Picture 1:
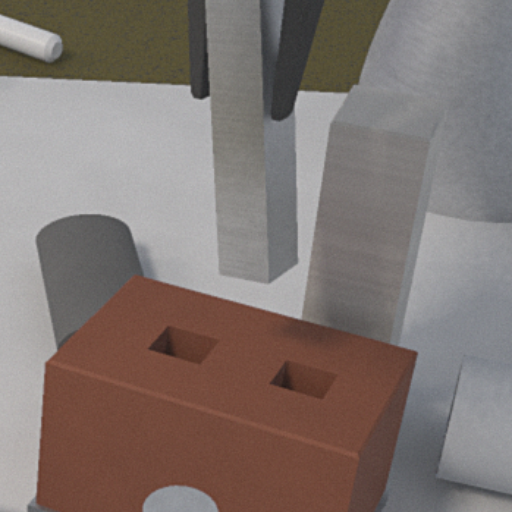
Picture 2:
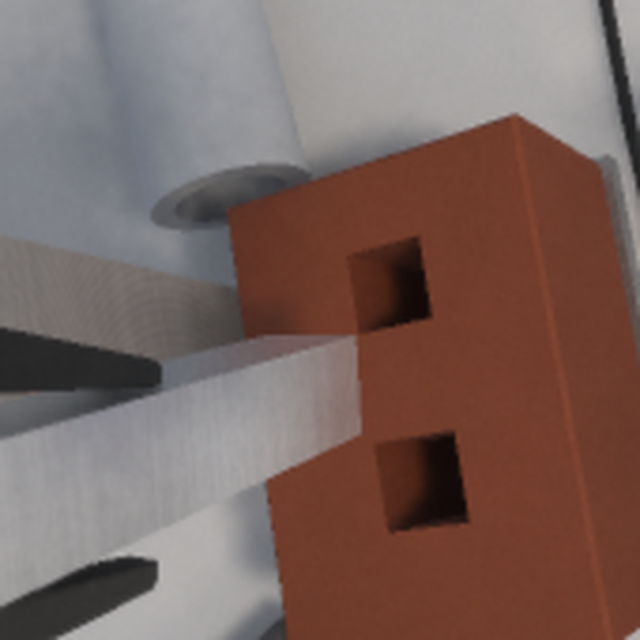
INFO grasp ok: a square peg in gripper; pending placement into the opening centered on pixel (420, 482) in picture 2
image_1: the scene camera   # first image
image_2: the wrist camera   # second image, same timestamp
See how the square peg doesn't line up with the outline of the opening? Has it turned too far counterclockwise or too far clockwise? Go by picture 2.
clockwise
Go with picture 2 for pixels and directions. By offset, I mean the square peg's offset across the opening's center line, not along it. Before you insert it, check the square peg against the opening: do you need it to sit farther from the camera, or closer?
Closer
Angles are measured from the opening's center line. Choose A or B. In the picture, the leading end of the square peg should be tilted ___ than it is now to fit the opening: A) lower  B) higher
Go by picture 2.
A
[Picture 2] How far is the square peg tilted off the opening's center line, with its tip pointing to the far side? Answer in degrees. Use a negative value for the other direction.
1
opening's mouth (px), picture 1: (183, 344)
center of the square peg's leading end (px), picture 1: (258, 269)
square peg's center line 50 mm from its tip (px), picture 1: (250, 25)
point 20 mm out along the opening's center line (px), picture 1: (194, 262)
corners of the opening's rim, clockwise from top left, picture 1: (168, 325), (220, 340), (200, 364), (147, 349)
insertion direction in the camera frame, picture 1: [-0.04, 0.84, 0.55]
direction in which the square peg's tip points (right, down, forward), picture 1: [0.12, 0.87, 0.47]
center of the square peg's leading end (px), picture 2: (315, 383)
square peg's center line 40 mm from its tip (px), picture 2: (92, 462)
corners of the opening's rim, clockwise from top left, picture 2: (373, 443), (454, 429), (469, 522), (387, 532)
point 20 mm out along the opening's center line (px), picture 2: (346, 494)
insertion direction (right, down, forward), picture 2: [0.53, 0.04, 0.84]
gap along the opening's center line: 21.9 mm
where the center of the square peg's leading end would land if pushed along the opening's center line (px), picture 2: (398, 384)
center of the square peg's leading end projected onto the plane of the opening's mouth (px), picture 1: (244, 359)
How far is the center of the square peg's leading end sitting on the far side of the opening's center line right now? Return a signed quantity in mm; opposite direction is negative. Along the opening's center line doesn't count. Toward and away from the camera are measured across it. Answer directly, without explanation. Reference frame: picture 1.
-3.0
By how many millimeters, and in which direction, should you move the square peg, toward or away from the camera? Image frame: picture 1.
3.0 mm away from the camera
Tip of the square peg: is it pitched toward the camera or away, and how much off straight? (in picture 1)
Toward, 3°
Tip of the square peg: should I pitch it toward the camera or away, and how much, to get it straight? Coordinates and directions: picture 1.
Away, 3°
